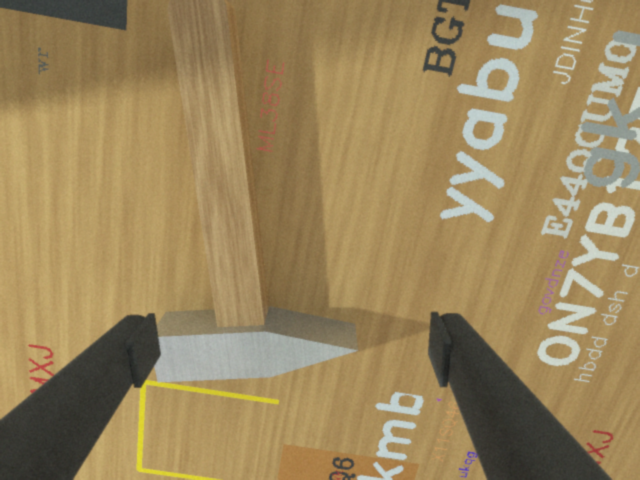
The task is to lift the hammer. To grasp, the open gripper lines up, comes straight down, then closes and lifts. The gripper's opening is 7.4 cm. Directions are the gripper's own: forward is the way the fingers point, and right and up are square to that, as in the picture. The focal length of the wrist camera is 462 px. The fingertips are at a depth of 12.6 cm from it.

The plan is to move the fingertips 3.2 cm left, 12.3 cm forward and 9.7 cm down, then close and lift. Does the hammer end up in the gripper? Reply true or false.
false

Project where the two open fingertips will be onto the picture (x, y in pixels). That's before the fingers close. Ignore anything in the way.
(198, 368) and (322, 368)
